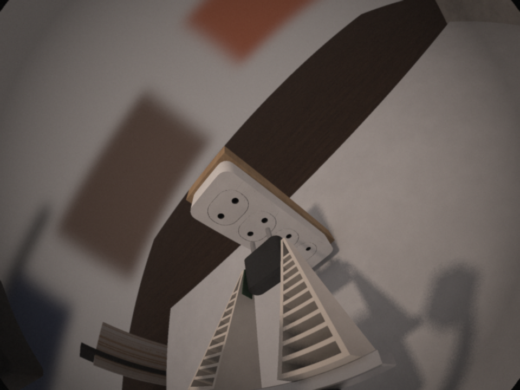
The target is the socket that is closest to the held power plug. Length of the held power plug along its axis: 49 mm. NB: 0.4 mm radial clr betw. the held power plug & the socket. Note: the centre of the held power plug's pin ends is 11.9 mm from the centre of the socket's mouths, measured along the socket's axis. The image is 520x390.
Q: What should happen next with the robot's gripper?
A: It's lined up and straight, so guide it straight in.
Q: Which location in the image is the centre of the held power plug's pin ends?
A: (259, 235)
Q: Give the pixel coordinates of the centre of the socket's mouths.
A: (257, 227)
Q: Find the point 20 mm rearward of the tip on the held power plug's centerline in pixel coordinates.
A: (263, 252)
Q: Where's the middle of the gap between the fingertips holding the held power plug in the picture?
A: (265, 259)
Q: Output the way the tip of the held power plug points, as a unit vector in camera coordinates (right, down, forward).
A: [-0.15, -0.50, 0.85]
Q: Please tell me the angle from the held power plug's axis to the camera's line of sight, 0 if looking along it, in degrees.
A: 43
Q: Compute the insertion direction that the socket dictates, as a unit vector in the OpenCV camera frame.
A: [-0.17, -0.50, 0.85]
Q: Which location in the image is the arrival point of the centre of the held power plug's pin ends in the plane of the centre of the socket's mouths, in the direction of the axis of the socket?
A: (257, 227)
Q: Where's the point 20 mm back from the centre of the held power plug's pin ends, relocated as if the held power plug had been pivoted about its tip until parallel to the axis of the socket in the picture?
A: (264, 252)
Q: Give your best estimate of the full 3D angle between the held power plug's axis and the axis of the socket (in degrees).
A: 1
